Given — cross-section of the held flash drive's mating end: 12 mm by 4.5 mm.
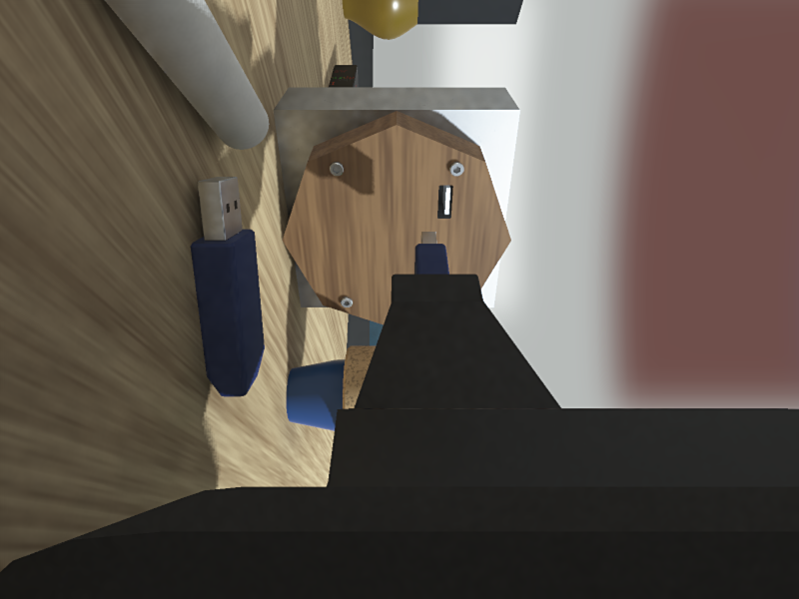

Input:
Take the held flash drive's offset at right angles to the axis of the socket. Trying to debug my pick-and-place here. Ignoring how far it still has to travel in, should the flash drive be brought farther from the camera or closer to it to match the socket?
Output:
Closer
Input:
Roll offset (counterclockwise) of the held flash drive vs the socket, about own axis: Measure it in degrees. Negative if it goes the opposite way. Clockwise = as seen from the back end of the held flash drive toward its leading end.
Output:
0
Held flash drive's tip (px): (427,247)
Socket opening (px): (445,202)
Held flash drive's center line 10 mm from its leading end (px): (429,265)
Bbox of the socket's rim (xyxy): [437, 185, 453, 218]
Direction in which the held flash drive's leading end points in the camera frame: [0.00, -0.59, 0.81]
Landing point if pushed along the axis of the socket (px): (425,218)
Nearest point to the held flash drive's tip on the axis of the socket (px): (449,231)
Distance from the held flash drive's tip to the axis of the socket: 8.9 mm
